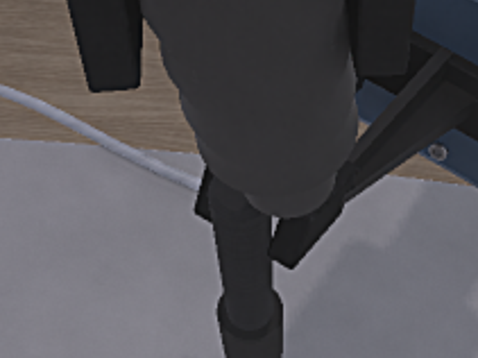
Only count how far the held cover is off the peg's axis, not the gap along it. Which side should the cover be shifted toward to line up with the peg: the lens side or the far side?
the far side

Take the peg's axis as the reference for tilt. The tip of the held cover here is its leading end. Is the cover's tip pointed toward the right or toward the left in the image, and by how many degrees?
Toward the right, 6°

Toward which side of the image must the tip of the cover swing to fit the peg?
Left

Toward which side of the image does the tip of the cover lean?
Right

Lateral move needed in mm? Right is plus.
-8 mm

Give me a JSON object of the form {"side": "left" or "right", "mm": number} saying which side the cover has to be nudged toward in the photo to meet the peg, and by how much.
{"side": "left", "mm": 8}

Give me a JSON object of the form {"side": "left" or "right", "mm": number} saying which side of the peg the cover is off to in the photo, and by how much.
{"side": "right", "mm": 8}
